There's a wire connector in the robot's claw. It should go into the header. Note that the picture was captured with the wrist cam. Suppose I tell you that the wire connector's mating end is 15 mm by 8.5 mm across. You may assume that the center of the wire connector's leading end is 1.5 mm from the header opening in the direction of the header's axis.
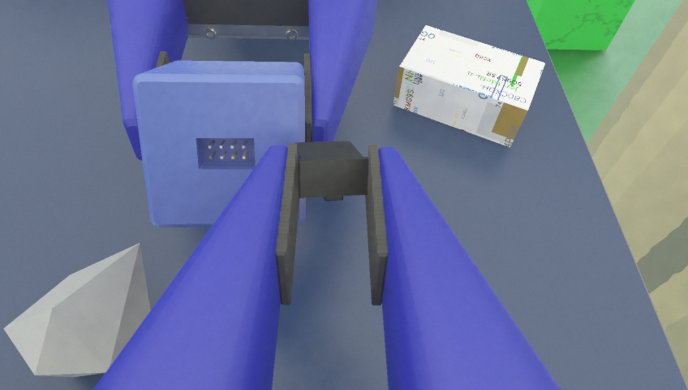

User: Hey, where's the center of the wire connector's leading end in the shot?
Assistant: [322, 156]
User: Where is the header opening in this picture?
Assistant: [226, 153]
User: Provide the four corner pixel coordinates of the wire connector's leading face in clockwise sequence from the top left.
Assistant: [294, 142], [349, 140], [348, 170], [294, 172]
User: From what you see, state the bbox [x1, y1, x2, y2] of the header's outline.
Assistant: [195, 137, 255, 169]
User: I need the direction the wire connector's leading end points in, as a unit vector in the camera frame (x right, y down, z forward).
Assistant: [-0.20, -0.34, 0.92]
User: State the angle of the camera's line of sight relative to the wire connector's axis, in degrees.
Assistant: 18
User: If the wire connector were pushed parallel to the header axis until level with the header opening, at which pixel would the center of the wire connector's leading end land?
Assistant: [321, 155]
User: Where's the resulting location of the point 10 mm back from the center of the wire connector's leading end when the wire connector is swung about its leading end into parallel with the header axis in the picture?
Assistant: [323, 167]
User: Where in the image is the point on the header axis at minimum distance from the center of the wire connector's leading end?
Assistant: [225, 155]
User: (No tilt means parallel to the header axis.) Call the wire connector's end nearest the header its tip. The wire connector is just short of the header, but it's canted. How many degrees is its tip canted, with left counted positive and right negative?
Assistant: +7°
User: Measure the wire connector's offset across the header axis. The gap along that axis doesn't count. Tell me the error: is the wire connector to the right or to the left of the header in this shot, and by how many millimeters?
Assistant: To the right, 25.4 millimeters
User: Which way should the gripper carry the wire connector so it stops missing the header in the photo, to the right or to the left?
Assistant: It should carry it to the left.
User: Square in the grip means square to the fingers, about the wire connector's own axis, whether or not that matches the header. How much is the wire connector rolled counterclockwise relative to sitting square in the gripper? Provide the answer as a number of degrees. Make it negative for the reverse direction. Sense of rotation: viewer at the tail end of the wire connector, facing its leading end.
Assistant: 0
